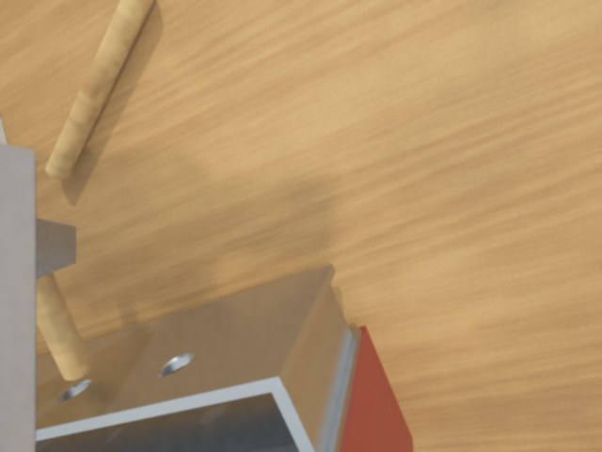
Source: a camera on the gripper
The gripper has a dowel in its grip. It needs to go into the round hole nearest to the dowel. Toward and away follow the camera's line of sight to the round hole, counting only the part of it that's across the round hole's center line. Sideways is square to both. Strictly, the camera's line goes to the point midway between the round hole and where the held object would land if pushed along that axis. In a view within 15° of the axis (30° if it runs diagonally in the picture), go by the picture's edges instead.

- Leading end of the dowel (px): x=79, y=372
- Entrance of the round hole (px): x=74, y=390
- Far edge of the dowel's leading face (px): x=77, y=368
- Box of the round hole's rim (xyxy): [58, 380, 89, 401]
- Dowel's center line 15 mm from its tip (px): x=59, y=329
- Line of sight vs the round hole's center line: 75°
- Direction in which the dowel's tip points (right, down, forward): [0.11, 0.91, 0.40]
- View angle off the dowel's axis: 56°
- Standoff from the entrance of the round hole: 3.0 mm
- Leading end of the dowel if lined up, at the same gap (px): x=68, y=381
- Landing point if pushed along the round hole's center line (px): x=84, y=382

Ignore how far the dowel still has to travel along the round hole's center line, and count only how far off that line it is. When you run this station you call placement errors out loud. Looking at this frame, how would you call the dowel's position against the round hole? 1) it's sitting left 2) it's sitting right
2

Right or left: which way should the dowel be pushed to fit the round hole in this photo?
It should be pushed to the left.

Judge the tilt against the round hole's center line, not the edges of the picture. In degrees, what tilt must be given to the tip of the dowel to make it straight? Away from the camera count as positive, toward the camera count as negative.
-21°

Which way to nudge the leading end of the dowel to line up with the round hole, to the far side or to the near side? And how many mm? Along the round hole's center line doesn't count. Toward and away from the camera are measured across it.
Near side, 2.1 mm

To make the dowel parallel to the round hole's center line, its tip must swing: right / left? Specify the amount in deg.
Right, 3°
